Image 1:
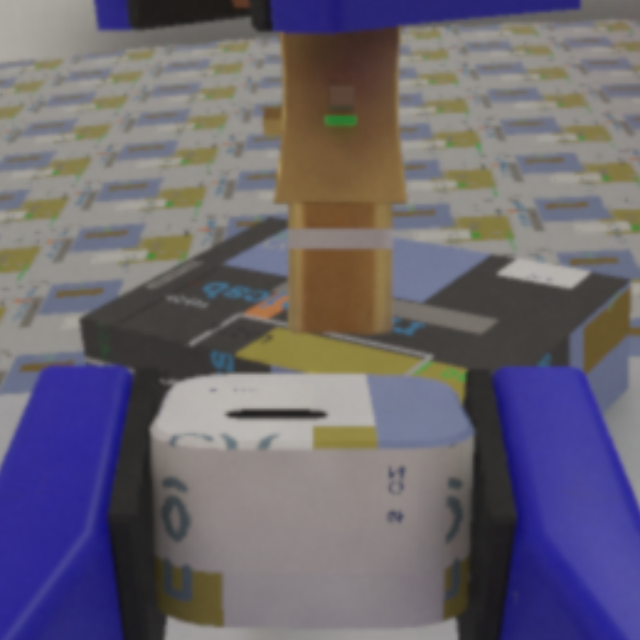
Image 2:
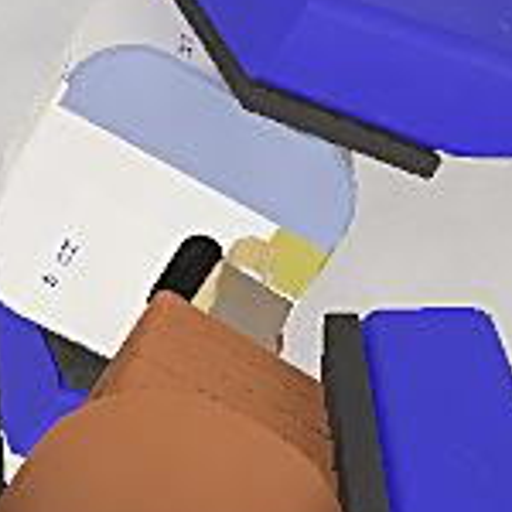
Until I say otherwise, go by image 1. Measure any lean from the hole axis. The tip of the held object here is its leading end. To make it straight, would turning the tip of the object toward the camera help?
No
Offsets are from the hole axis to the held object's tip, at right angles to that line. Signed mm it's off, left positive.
-5 mm
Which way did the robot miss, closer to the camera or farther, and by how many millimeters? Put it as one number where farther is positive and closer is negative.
-2 mm
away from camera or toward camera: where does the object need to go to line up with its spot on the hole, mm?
away from camera, 2 mm
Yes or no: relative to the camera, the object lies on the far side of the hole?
No
